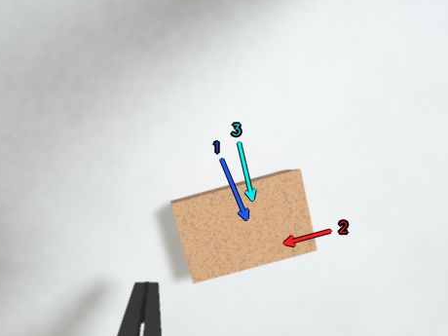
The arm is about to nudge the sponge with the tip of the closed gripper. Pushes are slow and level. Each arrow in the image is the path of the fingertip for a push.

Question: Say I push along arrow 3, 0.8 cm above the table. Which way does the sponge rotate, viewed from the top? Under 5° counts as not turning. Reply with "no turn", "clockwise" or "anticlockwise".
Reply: clockwise
